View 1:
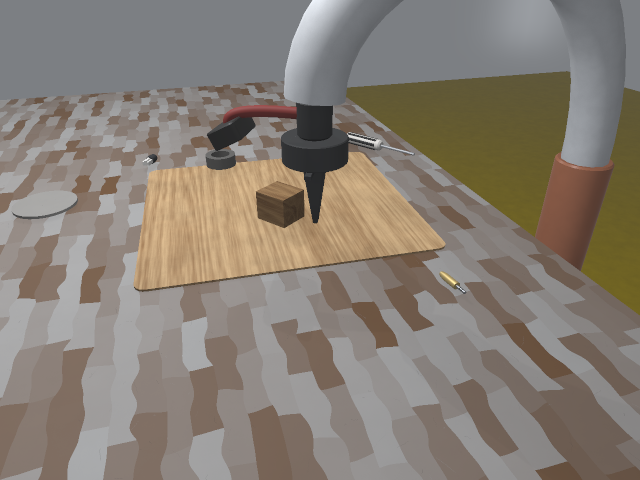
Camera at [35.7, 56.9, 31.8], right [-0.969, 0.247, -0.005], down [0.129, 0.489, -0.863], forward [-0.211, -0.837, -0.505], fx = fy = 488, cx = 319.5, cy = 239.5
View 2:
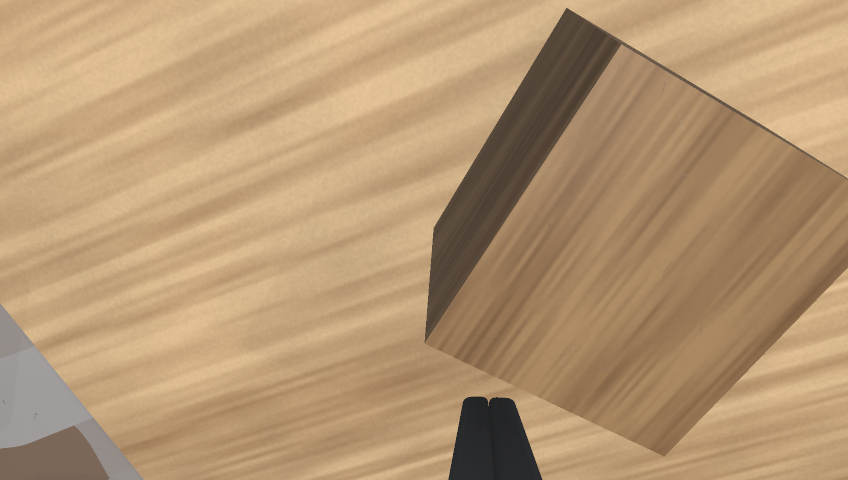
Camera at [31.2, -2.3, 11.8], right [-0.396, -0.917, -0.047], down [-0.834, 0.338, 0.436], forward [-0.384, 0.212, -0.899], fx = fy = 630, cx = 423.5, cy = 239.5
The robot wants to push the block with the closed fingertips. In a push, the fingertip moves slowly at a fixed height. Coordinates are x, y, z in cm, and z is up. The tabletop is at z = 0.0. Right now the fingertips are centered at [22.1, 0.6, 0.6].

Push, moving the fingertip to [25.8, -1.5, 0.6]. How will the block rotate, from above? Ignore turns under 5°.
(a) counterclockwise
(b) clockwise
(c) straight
b
